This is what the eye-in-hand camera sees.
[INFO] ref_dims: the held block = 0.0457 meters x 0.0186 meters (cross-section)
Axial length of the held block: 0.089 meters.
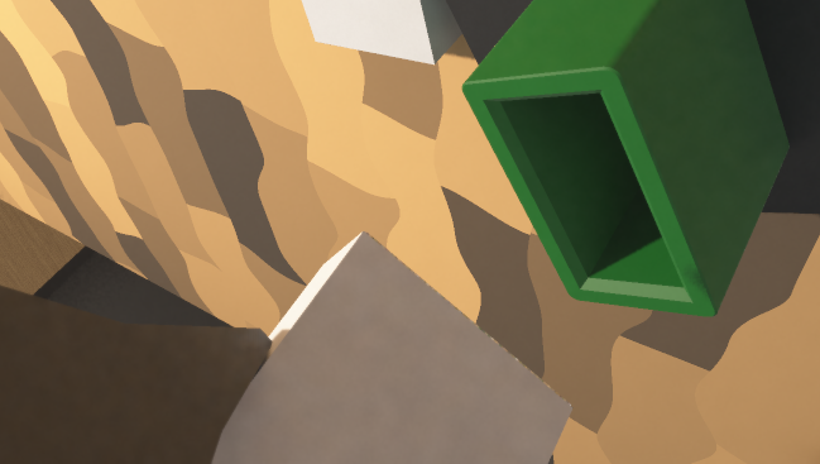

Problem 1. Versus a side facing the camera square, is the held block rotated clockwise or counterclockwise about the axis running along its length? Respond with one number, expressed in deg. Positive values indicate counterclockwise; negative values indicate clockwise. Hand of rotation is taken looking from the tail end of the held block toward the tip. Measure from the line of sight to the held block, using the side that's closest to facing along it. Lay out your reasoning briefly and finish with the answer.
Across its tip, its midline runs from [347, 248] to [539, 409]
Square to the camera, that would run from [338, 262] to [556, 401]
So it's rolled about 17° clockwise
=> -17

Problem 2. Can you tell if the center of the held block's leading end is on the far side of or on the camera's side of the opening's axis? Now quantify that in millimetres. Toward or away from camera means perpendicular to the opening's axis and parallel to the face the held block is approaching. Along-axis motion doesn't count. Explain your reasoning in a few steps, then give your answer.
Tip at [444, 330], opening at [589, 202]
Gap along the axis ≈ 41.3 mm
Pushed straight in, it lands at [548, 175]
Its miss has a component of 1.9 px towards the camera
Scale that way ≈ 3.14 px/mm
Offset = 1.9 / 3.14 = 0.6 mm
=> camera's side, 0.6 mm

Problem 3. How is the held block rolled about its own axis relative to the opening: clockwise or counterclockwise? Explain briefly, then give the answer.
Across its tip, its midline runs from [347, 248] to [539, 409]
Matched to the opening, that would run from [384, 238] to [496, 409]
So it's rolled about 28° counterclockwise
=> counterclockwise

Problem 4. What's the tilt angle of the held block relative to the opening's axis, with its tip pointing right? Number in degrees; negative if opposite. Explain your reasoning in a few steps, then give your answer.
Tip at [444, 330]
20 mm back along its center line: [386, 426]
If it were straight, that would be at [381, 424]
The difference has a component of 5.8 px right
At about 6.35 px/mm, that's 5.8 / 6.35 = 0.9 mm
Its tail end leans asin(0.9 / 20) = 3° that way, so its tip points left
=> -3

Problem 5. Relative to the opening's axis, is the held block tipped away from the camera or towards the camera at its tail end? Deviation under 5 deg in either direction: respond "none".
none
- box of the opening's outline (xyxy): [494, 99, 680, 294]
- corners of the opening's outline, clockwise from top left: [494, 107], [595, 99], [680, 294], [584, 284]
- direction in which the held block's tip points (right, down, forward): [0.50, -0.65, 0.57]
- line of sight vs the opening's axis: 51 deg
